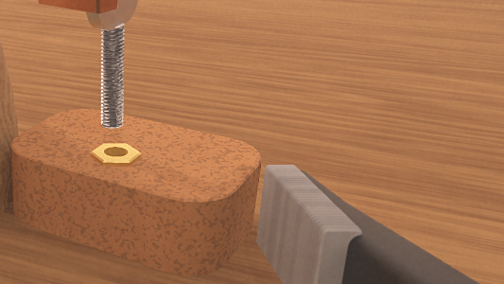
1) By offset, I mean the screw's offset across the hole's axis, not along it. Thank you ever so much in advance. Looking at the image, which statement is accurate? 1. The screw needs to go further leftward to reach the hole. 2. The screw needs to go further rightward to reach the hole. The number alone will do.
2

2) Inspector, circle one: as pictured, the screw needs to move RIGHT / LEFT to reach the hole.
Right

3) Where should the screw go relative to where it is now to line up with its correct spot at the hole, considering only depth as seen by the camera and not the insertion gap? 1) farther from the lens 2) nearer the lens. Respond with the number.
2
